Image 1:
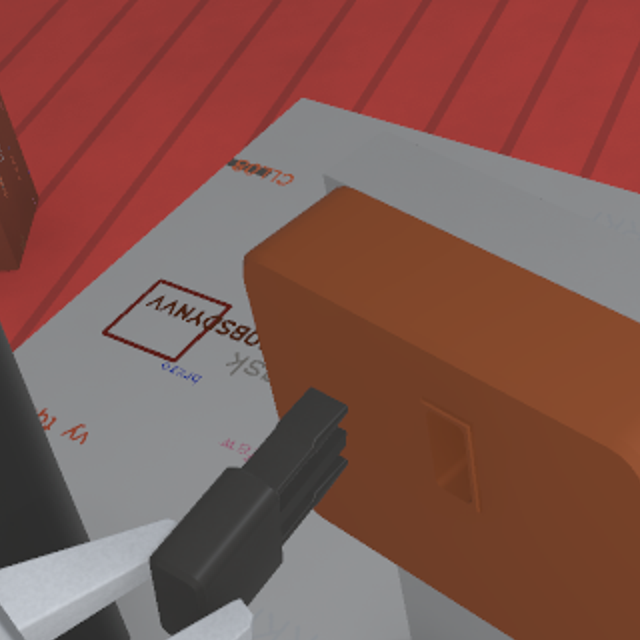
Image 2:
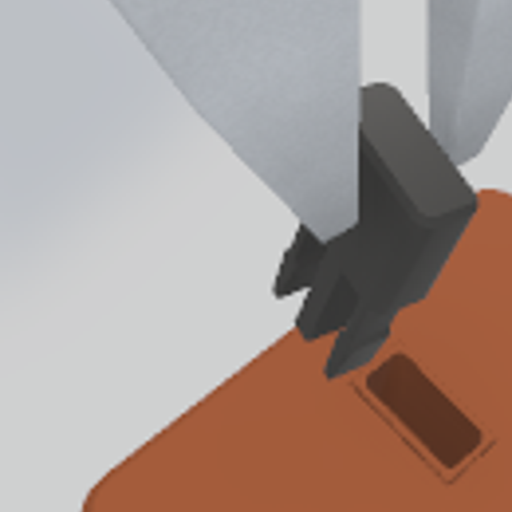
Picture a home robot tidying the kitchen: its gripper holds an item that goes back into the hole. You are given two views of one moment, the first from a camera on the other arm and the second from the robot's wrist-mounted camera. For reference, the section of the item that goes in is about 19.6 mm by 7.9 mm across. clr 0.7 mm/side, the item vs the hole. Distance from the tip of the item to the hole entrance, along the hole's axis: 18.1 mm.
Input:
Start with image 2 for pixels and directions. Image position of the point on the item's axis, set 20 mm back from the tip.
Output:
(356, 253)

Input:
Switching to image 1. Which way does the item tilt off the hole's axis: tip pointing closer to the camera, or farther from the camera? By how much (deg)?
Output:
5 degrees farther

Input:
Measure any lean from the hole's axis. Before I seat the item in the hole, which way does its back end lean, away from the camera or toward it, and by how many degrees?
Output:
Toward the camera, by 5 degrees.

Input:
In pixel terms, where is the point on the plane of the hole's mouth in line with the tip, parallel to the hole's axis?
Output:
(397, 369)

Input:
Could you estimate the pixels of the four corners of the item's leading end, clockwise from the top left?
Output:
(310, 386), (348, 405), (347, 466), (311, 446)

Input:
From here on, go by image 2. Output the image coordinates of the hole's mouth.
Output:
(423, 409)

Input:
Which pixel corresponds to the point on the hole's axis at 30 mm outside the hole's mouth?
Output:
(458, 329)

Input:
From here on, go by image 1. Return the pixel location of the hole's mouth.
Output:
(449, 458)

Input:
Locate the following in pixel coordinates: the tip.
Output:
(329, 427)

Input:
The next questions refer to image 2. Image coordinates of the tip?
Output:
(320, 325)

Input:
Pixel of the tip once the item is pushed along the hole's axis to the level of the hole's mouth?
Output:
(309, 374)

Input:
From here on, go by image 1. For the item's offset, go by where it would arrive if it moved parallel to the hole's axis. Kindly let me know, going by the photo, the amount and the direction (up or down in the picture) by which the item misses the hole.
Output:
Up, 18.6 mm

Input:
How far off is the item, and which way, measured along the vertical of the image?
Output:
18.6 mm toward the top

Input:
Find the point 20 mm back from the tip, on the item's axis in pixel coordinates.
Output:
(264, 505)

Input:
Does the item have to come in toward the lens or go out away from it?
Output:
out

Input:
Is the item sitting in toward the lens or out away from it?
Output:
in

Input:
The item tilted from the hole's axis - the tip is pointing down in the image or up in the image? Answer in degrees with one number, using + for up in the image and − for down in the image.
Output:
9

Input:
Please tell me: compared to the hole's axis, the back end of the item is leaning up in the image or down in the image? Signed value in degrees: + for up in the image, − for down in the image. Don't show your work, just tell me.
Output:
-9

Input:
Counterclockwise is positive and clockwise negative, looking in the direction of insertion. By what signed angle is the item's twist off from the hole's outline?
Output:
-12°

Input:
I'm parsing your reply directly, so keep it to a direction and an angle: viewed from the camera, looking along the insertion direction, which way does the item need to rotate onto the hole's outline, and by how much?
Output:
counterclockwise 12°
